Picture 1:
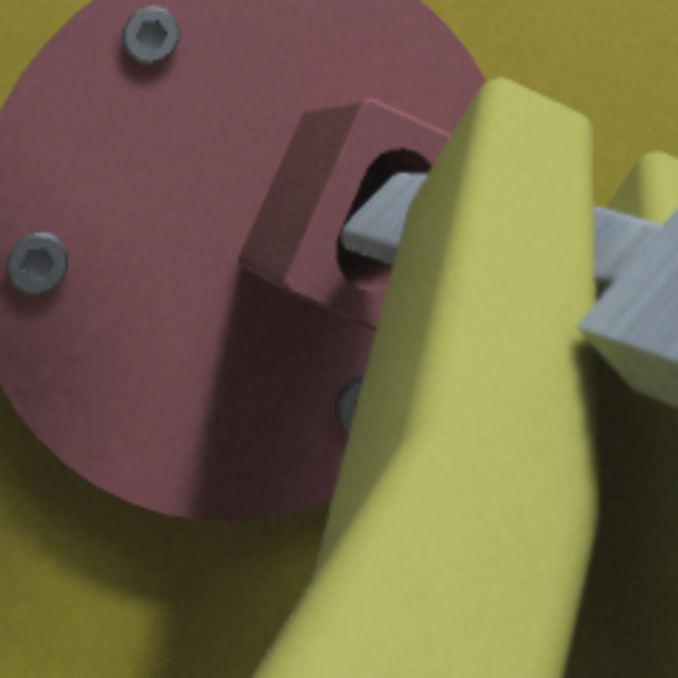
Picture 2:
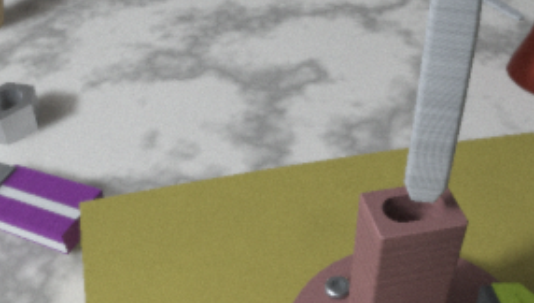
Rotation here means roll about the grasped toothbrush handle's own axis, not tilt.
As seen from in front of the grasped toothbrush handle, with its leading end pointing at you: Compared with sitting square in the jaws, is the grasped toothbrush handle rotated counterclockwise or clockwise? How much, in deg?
Counterclockwise, 22°
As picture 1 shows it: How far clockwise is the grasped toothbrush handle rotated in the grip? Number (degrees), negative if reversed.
22
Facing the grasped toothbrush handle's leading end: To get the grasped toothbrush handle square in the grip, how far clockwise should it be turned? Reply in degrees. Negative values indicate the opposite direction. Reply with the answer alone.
22
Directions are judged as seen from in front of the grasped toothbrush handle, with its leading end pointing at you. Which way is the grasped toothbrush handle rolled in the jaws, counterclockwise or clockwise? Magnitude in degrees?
Counterclockwise, 22°
